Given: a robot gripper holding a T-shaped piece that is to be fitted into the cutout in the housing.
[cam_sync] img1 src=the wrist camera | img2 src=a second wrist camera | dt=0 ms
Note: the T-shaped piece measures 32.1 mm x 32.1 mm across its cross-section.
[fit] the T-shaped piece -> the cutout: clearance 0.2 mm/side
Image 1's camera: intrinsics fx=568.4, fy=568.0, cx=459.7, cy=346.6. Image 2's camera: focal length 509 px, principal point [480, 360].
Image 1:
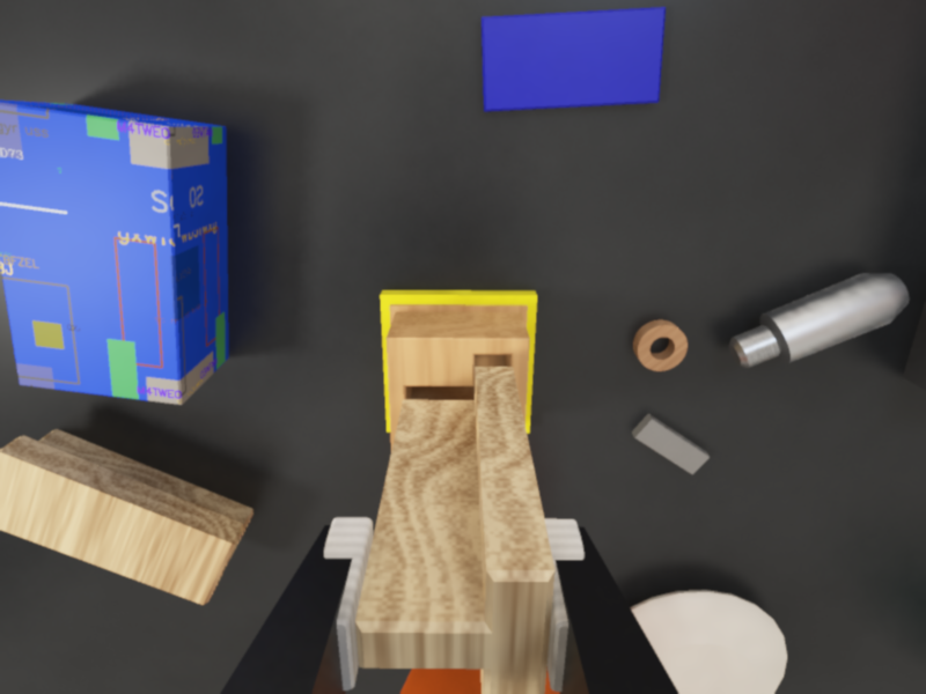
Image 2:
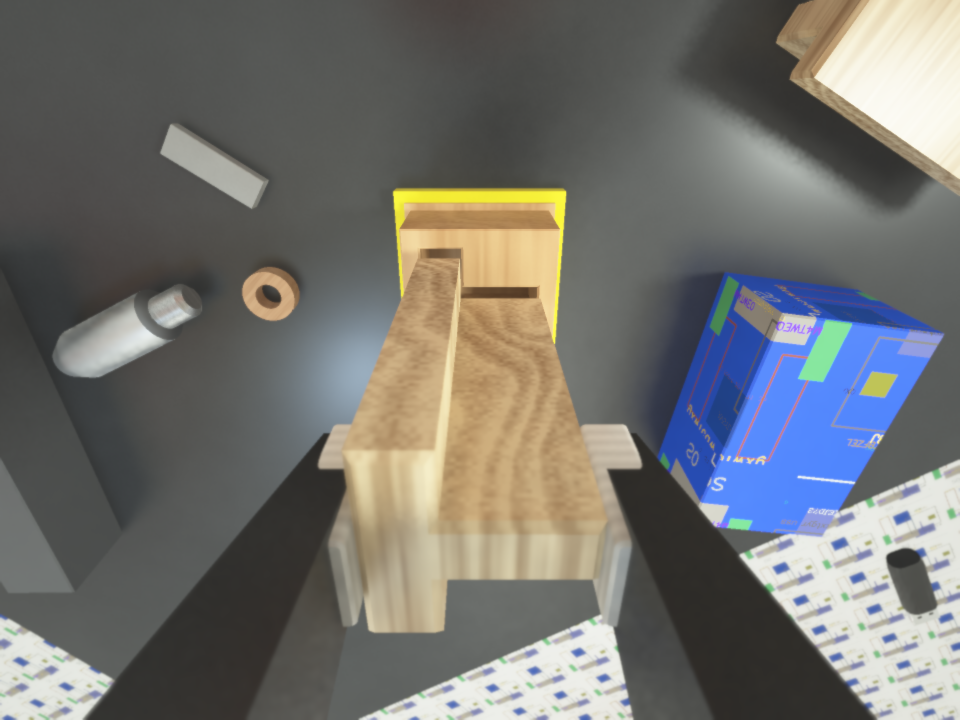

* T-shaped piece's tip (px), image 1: [457, 413]
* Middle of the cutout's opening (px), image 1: [457, 402]
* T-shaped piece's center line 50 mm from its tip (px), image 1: [455, 522]
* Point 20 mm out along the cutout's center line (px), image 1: [457, 435]
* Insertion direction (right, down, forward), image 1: [0.00, -0.36, 0.93]
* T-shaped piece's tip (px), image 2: [480, 315]
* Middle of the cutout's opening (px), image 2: [479, 305]
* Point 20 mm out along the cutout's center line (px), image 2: [479, 334]
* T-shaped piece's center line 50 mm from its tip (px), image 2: [480, 416]
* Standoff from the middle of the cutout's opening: 7 mm
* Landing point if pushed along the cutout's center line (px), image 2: [480, 305]
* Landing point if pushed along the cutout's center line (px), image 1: [457, 402]
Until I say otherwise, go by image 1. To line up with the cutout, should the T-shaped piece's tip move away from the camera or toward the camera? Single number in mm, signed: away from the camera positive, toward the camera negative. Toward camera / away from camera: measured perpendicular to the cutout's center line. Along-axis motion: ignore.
0
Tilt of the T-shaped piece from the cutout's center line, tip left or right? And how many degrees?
0°
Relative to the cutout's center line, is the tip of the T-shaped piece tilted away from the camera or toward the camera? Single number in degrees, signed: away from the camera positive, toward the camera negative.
0
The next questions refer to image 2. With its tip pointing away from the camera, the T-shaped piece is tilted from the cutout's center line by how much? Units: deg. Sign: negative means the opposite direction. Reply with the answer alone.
0
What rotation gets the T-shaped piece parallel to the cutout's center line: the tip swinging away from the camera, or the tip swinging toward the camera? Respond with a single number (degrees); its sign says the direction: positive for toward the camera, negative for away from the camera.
0
